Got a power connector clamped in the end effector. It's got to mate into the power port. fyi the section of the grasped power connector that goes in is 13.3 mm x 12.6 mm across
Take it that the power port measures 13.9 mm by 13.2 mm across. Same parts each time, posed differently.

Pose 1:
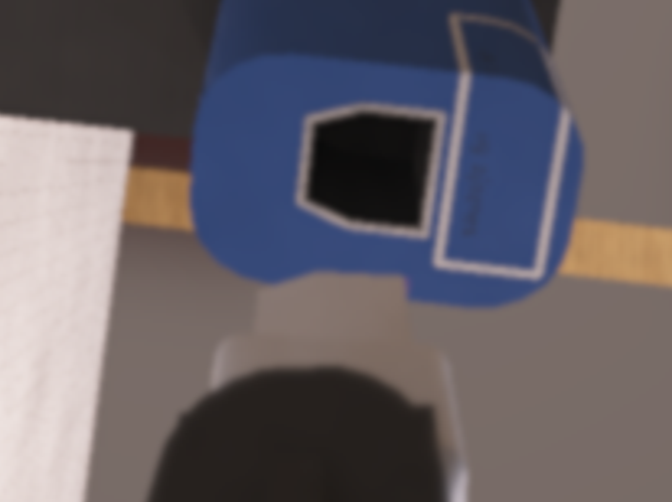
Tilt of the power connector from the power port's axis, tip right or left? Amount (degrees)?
Left, 0.6°
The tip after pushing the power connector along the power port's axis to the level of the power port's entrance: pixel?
(330, 174)

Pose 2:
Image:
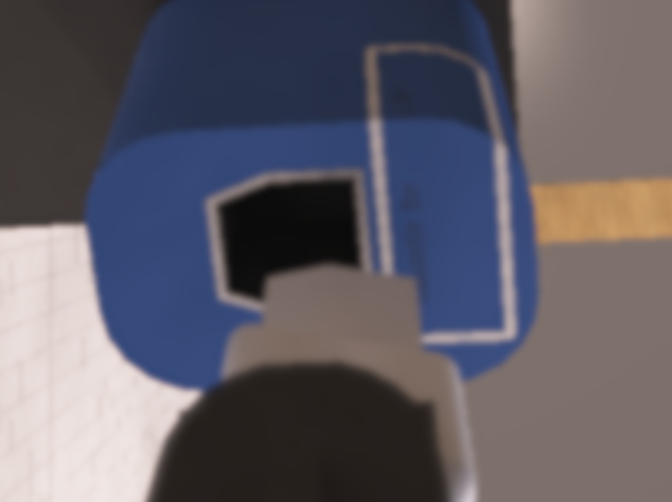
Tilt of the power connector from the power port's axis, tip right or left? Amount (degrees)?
Right, 0.8°
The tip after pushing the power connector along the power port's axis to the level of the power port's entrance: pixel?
(333, 276)

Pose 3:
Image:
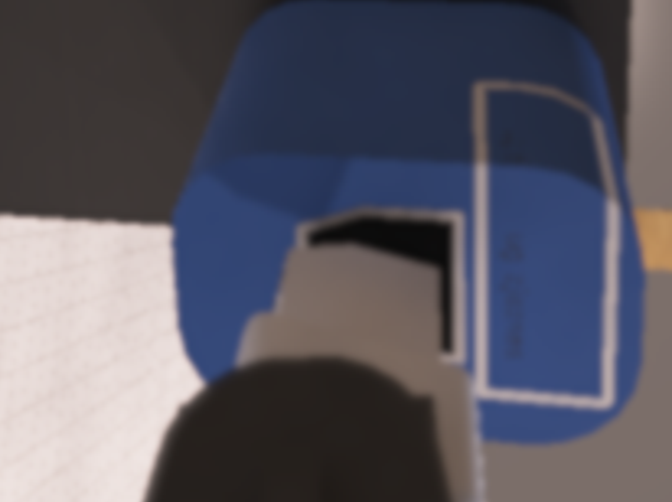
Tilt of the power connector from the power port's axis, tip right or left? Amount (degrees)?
Left, 2.1°
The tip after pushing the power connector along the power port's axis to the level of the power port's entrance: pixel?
(351, 282)

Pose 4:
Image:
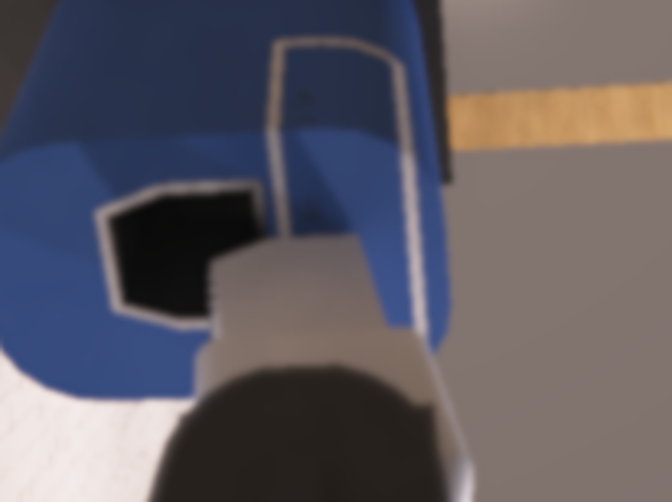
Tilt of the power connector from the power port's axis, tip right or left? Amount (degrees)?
Left, 9.5°
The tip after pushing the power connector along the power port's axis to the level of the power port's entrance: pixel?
(282, 289)

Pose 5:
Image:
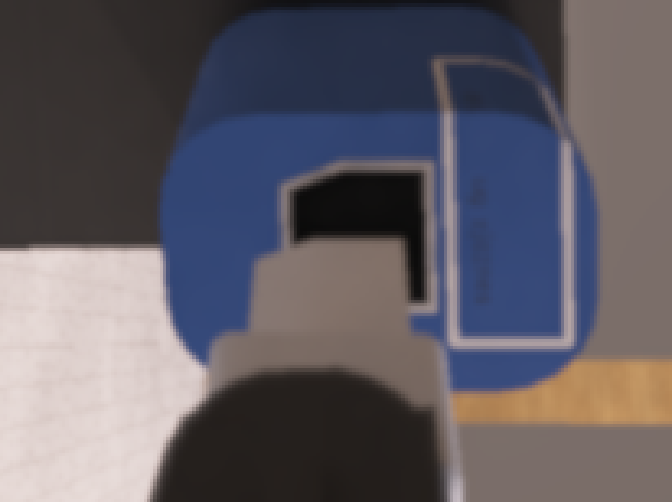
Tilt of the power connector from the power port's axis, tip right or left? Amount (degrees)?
Left, 0.6°
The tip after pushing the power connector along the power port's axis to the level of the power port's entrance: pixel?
(332, 237)

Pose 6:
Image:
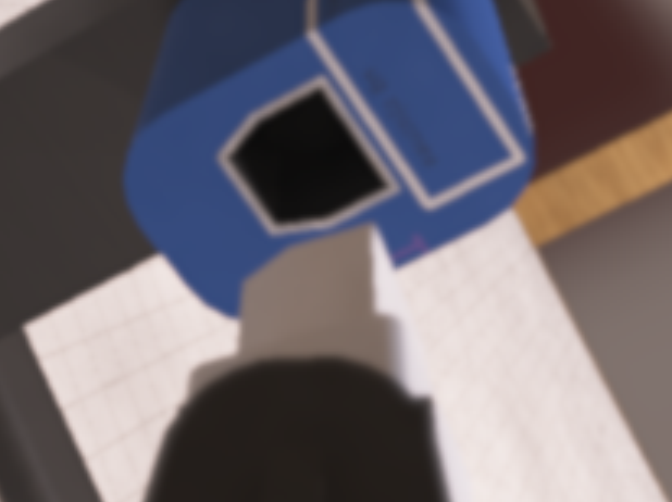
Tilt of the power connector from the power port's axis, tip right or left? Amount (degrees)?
0.0°
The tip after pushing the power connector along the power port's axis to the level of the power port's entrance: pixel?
(331, 161)

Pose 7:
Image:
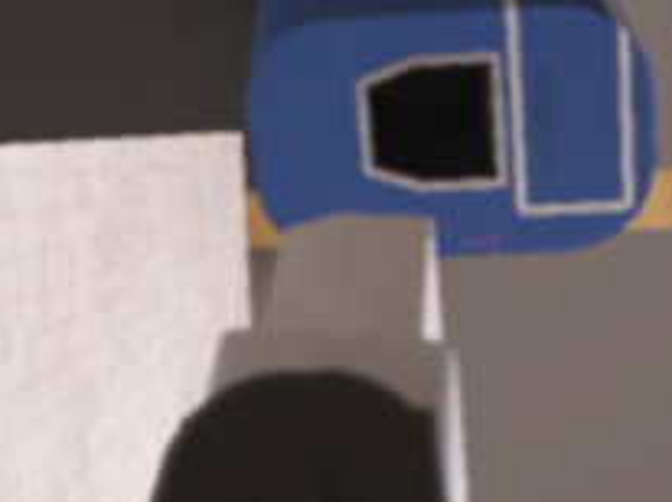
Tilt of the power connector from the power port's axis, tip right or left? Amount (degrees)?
Right, 7.6°
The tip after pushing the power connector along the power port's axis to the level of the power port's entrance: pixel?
(356, 126)

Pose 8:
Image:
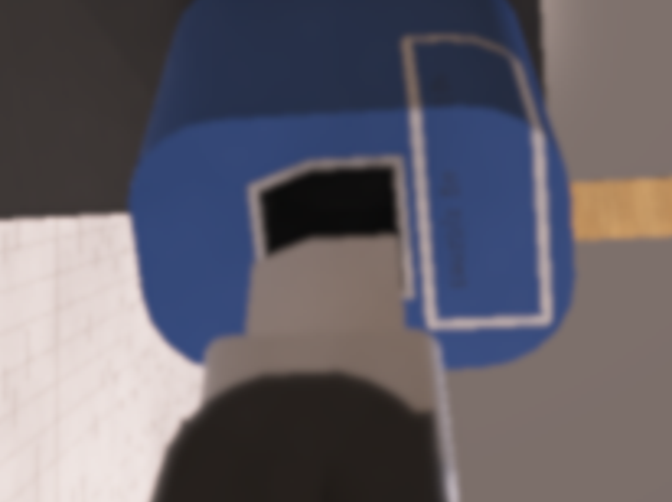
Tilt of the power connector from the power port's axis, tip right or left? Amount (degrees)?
0.0°
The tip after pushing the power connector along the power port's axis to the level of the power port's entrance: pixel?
(330, 231)
